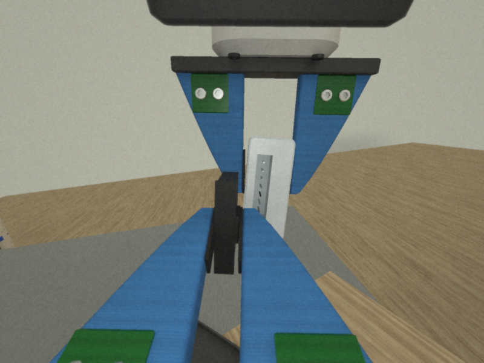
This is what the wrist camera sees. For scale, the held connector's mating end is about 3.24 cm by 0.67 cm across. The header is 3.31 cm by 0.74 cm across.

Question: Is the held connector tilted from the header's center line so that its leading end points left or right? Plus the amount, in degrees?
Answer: 0°
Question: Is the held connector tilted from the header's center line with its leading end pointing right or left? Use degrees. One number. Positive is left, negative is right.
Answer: 0
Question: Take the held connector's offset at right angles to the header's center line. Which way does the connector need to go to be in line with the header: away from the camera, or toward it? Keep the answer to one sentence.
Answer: It needs to go toward the camera.
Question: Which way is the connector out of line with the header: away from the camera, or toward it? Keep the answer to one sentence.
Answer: It is out of line away from the camera.
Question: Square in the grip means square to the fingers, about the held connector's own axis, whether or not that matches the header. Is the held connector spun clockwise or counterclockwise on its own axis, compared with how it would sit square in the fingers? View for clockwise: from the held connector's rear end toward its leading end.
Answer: Clockwise
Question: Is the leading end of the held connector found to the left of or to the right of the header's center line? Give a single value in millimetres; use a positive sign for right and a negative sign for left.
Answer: -15
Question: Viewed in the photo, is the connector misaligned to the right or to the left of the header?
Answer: Left
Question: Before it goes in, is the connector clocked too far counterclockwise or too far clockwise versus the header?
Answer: counterclockwise
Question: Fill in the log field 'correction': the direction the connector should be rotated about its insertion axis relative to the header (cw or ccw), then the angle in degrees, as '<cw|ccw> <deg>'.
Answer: cw 2
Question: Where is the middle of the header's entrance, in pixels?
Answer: (261, 188)
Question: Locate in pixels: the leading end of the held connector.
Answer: (229, 207)
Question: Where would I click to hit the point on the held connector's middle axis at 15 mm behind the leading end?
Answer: (227, 220)
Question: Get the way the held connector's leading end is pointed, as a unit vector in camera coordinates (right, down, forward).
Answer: [0.02, -0.22, 0.98]
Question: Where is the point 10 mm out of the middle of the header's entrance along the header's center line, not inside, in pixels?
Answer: (263, 193)
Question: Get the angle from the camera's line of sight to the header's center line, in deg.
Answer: 14
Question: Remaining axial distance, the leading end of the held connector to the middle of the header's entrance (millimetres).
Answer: Can't tell exactly from nearly end-on: probably 2 to 13 mm. A look from the side would help.
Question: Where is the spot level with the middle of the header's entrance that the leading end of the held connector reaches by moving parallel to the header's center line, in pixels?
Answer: (231, 200)
